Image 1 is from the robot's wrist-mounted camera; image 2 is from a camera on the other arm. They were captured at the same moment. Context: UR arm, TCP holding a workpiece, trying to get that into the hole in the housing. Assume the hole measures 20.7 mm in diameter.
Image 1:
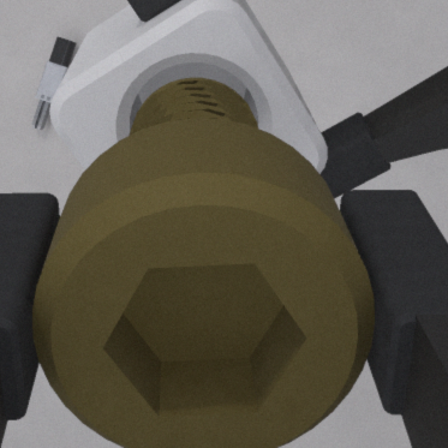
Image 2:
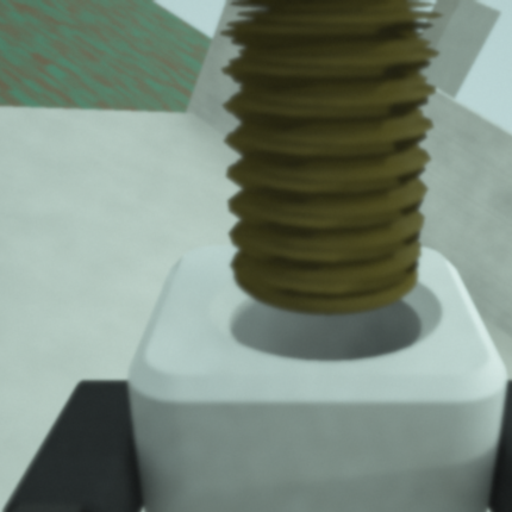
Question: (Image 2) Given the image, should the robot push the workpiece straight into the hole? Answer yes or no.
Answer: Yes. It's lined up and straight, so slide it straight in.
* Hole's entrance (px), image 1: (194, 129)
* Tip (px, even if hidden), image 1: (194, 136)
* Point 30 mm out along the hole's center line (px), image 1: (199, 217)
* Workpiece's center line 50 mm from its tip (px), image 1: (204, 337)
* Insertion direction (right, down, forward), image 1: [-0.02, -0.34, 0.94]
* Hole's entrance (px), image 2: (325, 303)
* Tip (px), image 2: (325, 276)
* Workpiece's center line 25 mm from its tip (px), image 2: (330, 19)
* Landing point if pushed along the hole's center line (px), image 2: (324, 303)
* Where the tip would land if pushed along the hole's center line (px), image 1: (194, 129)
